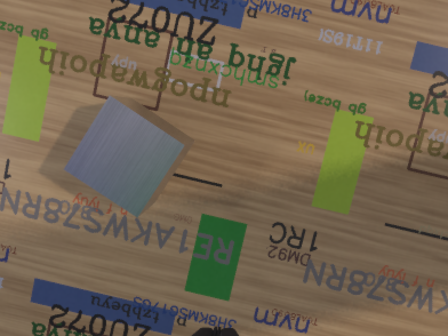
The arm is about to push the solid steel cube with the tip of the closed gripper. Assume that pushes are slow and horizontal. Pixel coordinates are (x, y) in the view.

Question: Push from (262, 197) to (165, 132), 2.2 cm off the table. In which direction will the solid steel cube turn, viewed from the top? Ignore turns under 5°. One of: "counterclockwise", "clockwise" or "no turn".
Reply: counterclockwise
